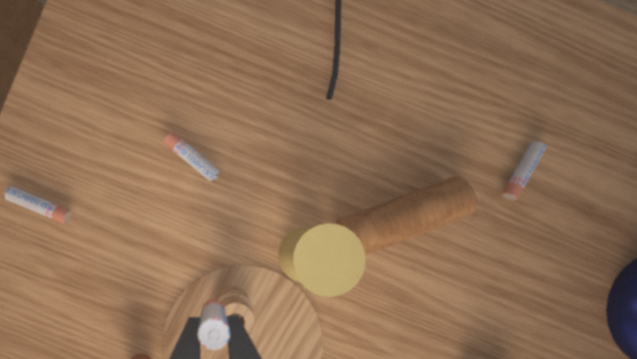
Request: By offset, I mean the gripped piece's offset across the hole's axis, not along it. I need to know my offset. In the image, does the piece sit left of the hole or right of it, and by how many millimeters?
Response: Left of it, 12 mm
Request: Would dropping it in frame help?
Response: Yes
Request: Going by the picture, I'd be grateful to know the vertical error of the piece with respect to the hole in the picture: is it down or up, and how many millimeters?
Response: Up, 17 mm
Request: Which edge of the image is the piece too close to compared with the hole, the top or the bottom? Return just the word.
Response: top
